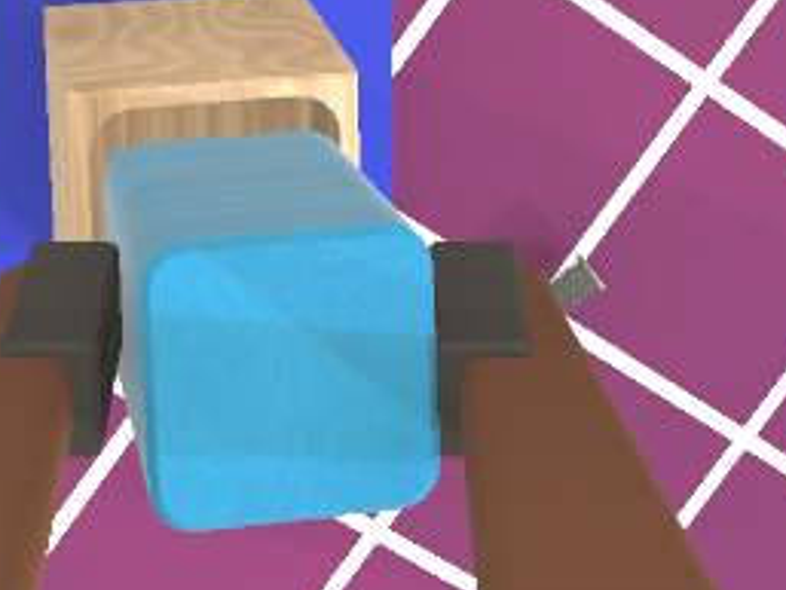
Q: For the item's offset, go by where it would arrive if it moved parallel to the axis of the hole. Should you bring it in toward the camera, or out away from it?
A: In toward the camera
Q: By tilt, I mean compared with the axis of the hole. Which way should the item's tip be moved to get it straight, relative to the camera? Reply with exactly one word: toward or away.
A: toward
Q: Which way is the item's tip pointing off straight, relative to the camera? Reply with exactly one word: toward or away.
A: away
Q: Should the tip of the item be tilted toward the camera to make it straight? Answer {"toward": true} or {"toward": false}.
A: {"toward": true}
